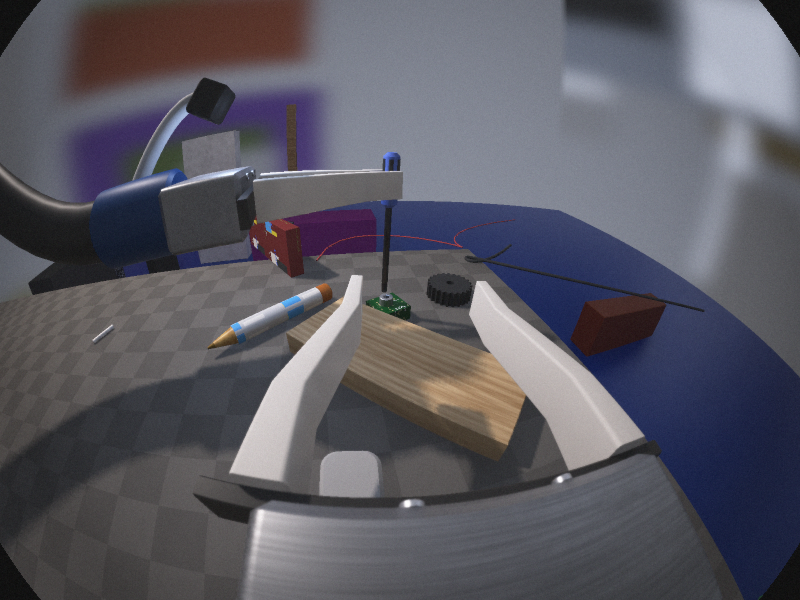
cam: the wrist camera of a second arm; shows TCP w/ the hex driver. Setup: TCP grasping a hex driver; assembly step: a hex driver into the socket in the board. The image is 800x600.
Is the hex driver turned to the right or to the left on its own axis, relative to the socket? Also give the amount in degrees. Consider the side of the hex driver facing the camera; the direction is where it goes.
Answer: Unclear from this view: probably between 75° left and 2° right. A closer look or another angle would help.

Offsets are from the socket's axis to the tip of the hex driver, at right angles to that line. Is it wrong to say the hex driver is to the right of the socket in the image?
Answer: Yes

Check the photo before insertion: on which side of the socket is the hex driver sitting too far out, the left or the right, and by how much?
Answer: The left, 2.1 mm

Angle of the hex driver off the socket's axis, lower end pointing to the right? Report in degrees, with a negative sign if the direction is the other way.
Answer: -2

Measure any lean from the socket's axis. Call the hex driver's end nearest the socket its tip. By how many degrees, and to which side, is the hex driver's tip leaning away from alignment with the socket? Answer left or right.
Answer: 2 degrees, left

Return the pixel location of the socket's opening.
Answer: x=386, y=296

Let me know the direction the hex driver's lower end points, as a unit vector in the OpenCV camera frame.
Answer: [-0.07, 0.84, 0.55]

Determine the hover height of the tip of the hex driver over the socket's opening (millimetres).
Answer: 3.5 mm

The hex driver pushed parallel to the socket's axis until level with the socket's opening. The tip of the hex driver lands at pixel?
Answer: x=384, y=294

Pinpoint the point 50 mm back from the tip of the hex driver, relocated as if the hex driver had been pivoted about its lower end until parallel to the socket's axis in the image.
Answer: x=385, y=240
